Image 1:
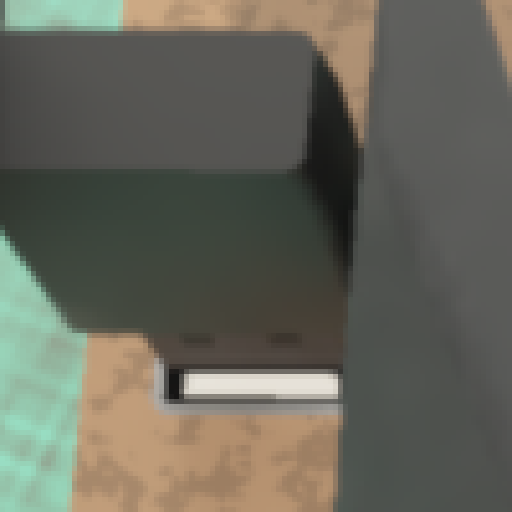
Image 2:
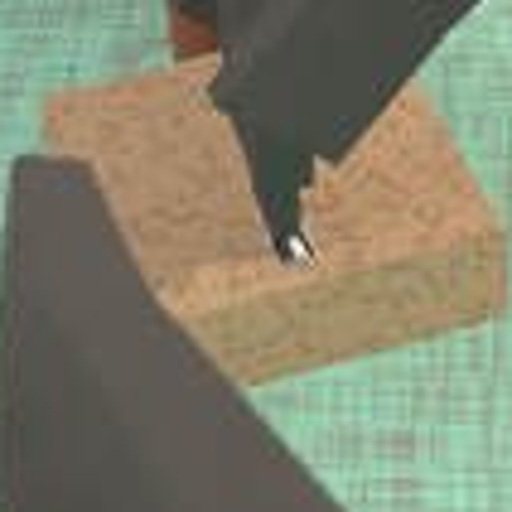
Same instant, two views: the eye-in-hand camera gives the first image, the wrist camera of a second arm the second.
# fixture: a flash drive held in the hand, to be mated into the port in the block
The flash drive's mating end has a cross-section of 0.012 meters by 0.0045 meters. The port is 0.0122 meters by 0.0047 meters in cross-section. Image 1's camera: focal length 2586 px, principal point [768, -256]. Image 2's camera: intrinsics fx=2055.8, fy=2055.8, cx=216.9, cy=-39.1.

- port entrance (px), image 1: [262, 367]
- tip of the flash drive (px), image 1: [260, 332]
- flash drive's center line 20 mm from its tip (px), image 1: [205, 224]
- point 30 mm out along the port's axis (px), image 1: [235, 205]
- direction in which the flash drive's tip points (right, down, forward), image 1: [-0.02, 0.50, 0.87]
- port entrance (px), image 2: [286, 232]
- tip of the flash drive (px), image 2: [276, 211]
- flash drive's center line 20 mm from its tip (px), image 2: [268, 108]
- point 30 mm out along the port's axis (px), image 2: [266, 63]
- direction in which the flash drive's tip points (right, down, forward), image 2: [0.08, 0.77, 0.63]
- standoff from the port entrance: 4.2 mm
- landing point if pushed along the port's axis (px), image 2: [279, 234]
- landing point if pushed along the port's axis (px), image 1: [263, 352]
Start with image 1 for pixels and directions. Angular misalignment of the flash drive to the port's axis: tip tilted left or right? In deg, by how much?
6 degrees right
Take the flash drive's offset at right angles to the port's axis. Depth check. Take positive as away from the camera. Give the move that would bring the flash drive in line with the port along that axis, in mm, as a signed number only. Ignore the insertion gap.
-1.0
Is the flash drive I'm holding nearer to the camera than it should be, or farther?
It's farther than it should be.
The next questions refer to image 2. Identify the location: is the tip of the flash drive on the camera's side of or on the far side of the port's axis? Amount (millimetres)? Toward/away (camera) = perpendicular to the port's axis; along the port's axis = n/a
0.2 mm to the camera's side
